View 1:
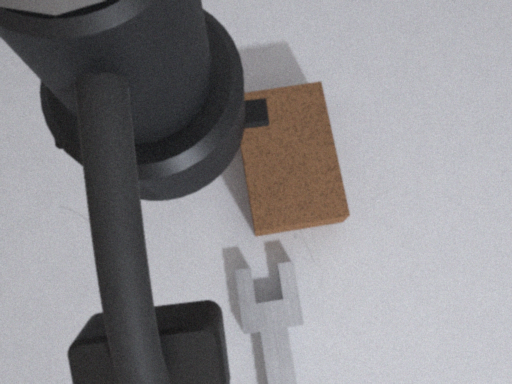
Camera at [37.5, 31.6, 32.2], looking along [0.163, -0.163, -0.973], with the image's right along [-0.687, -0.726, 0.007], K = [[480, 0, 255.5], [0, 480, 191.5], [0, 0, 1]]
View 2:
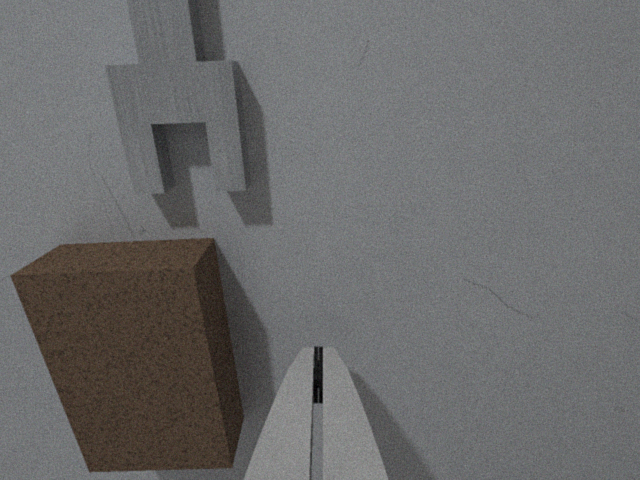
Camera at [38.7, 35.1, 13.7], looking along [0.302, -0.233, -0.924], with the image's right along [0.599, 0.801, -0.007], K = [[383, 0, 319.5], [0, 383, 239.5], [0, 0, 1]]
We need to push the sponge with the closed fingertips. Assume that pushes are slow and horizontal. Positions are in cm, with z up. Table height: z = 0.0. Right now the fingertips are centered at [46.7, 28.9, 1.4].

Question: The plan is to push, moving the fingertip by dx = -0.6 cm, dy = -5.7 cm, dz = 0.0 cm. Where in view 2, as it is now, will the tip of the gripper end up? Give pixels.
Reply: [202, 412]

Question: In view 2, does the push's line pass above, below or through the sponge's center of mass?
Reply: Below it

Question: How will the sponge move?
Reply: It slides, and turns clockwise by about 25° (seen from above).

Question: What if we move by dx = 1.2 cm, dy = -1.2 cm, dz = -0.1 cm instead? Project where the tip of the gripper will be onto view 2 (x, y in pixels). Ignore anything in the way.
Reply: [312, 389]
